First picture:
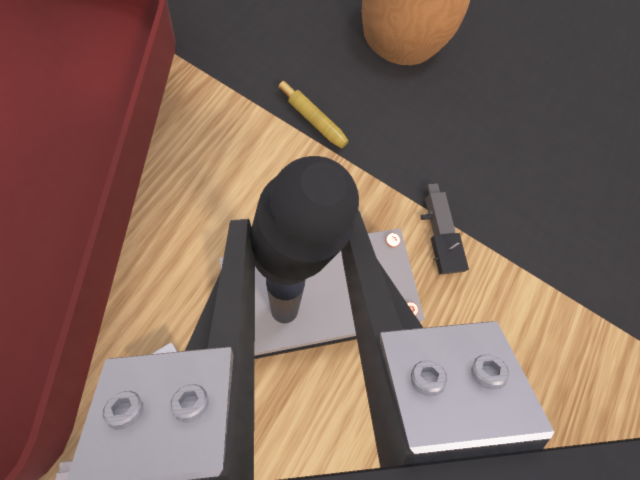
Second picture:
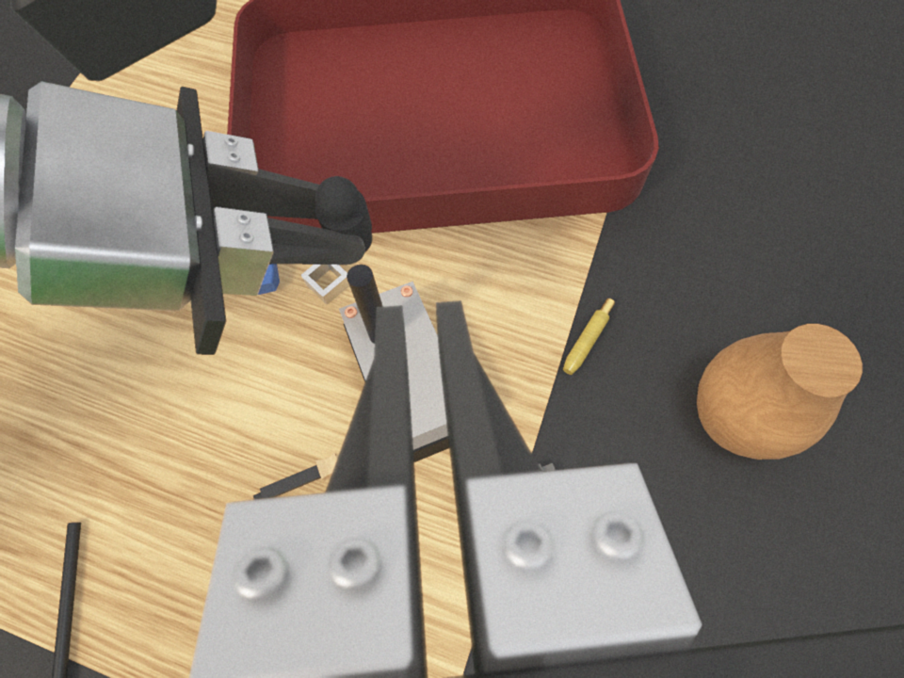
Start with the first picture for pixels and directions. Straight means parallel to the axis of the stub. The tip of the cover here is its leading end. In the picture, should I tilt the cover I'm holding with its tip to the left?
No
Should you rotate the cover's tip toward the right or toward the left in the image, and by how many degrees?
Toward the right, 9°
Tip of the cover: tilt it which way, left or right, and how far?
9° to the right
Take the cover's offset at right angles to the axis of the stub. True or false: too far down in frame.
False
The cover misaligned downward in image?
No
